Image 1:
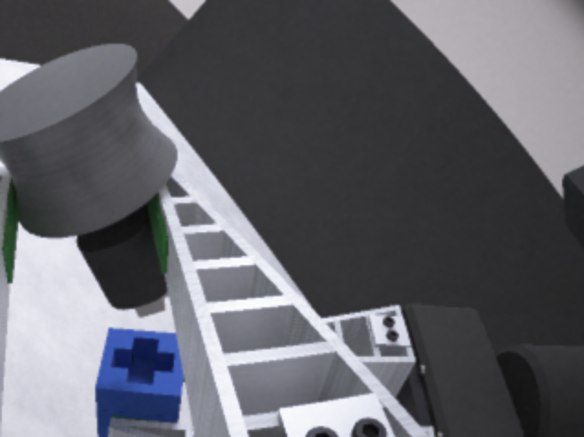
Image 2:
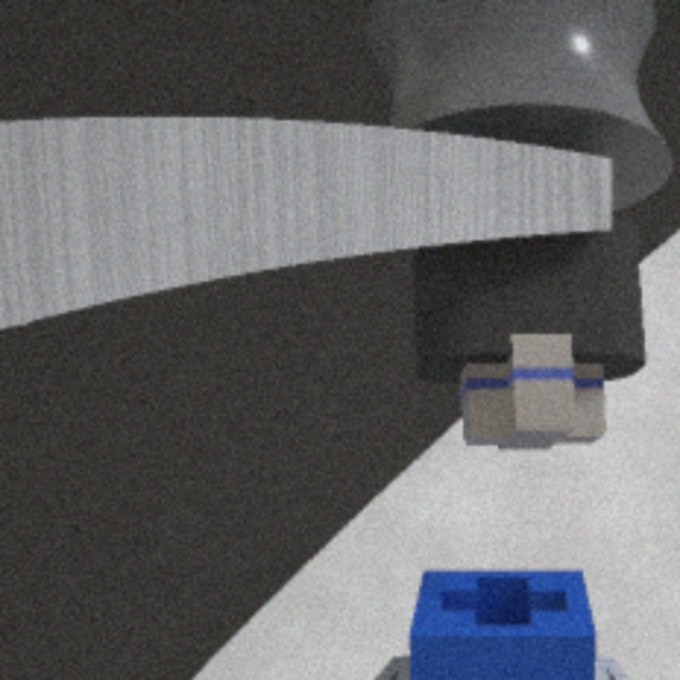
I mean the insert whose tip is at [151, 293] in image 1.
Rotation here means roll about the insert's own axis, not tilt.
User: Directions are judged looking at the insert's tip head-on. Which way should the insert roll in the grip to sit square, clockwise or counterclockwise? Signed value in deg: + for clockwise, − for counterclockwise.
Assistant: 5

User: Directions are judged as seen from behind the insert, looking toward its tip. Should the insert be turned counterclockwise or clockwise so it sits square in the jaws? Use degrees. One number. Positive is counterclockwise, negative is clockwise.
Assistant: 5

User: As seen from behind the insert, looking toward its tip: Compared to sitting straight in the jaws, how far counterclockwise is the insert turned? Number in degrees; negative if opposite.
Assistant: -5

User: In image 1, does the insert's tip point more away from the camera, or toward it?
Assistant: away

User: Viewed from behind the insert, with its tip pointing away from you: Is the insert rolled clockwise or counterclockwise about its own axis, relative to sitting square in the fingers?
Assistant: clockwise
